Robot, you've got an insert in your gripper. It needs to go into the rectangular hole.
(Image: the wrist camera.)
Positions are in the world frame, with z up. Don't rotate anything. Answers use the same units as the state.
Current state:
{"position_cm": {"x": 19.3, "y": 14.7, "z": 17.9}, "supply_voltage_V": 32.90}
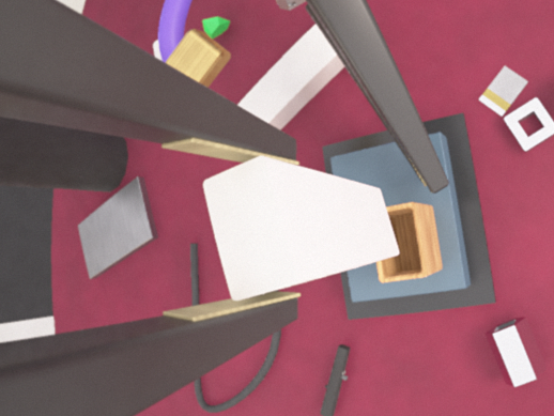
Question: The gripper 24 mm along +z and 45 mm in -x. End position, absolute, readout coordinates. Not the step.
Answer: {"x": 14.8, "y": 14.7, "z": 20.3}
